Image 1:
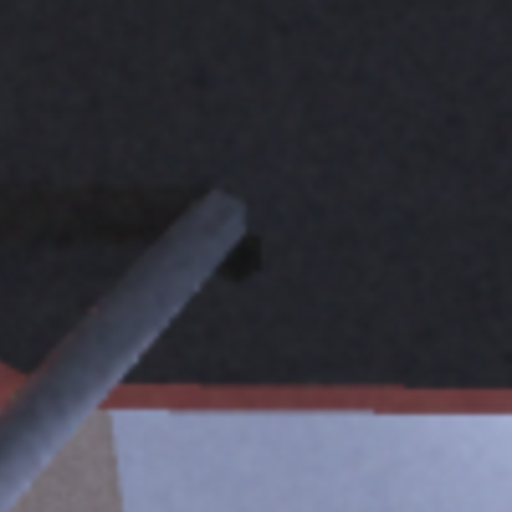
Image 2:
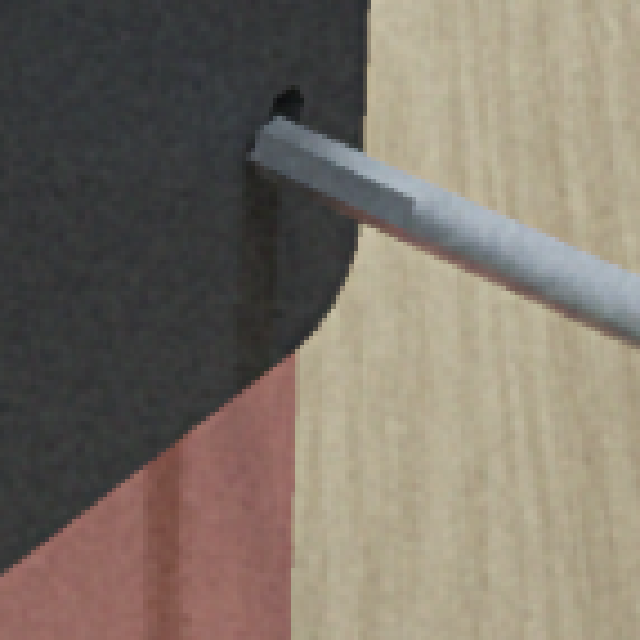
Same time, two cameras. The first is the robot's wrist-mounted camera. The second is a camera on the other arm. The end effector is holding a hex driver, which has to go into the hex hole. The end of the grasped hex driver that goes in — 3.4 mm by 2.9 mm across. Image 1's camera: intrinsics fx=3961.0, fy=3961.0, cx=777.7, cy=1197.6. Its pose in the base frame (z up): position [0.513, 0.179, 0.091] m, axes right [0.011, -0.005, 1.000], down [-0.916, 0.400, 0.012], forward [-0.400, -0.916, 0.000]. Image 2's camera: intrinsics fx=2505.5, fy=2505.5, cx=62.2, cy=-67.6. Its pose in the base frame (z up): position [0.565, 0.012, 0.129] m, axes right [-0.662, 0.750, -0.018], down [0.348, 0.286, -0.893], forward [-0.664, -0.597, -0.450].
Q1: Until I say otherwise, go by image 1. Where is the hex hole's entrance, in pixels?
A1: [233, 253]
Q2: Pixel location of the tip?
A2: [220, 217]
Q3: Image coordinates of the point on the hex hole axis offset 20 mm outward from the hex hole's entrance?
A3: [185, 320]
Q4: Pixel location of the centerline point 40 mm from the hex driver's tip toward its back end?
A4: [62, 393]
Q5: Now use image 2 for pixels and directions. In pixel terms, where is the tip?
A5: [264, 144]
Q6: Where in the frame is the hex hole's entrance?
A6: [284, 116]
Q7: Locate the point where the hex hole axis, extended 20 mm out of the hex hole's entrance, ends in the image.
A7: [607, 248]
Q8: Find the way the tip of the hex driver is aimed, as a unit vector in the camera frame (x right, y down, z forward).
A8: [-0.78, -0.33, 0.54]
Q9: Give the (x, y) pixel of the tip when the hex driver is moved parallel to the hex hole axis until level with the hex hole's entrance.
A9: [260, 142]
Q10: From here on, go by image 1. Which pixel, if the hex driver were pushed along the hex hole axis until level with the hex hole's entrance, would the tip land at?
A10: [220, 216]
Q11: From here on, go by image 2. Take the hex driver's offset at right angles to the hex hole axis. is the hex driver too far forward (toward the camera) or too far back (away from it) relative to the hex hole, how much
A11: too far forward, 1 mm
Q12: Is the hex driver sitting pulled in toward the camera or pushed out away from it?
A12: Pulled in toward the camera, 1 mm.
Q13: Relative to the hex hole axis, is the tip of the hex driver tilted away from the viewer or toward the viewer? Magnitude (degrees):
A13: toward, 4.3°
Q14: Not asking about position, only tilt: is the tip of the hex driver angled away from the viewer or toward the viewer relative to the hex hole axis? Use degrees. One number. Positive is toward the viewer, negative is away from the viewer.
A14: 4.3
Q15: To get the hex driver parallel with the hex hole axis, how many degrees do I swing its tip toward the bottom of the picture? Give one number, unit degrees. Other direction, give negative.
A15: 1.4
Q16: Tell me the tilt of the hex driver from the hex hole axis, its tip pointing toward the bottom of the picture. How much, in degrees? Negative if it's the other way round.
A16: -1.4
